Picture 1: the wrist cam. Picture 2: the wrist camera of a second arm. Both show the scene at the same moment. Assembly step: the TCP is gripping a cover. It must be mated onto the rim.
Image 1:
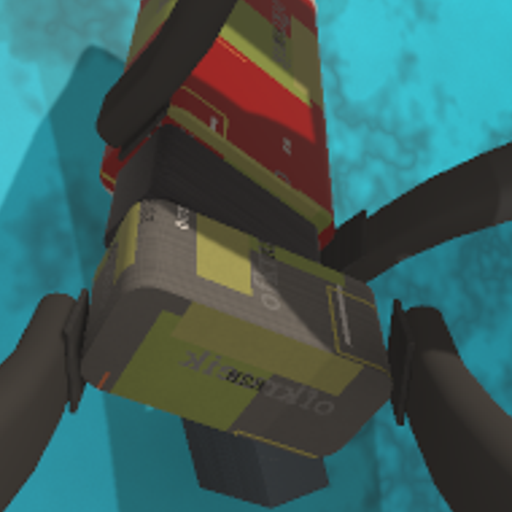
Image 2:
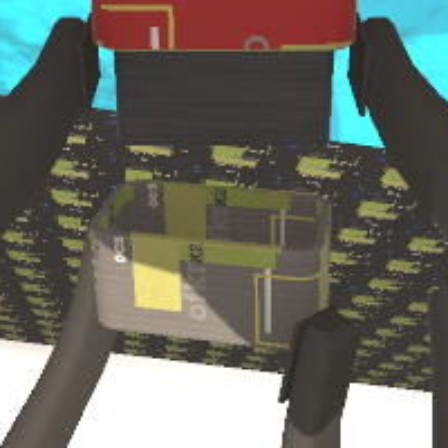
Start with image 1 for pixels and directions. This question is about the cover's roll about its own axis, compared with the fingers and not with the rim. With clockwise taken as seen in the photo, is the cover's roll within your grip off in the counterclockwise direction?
No

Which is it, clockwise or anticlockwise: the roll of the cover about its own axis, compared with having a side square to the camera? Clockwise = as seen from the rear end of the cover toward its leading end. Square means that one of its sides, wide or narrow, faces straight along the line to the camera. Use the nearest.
Clockwise

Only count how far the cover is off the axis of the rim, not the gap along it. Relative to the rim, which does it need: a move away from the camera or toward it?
away

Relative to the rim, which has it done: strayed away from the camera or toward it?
toward

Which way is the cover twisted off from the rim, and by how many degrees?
Counterclockwise, 12°

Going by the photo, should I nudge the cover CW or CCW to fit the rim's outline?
Nudge it 12° CW.

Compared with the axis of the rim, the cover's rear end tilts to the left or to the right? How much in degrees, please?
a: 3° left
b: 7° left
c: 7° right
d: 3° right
d
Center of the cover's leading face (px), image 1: [235, 289]
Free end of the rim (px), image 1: [215, 270]
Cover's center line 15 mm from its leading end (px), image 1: [238, 354]
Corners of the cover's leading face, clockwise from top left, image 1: [140, 188], [386, 290], [314, 373], [85, 289]
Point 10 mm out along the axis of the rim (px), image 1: [212, 308]
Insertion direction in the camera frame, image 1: [0.04, -0.70, 0.71]
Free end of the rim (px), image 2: [224, 124]
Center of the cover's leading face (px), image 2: [212, 212]
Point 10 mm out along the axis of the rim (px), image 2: [224, 169]
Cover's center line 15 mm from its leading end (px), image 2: [214, 279]
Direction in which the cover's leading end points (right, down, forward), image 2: [-0.02, -0.96, -0.29]
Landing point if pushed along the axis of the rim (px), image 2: [212, 145]
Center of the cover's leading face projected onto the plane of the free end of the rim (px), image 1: [238, 235]
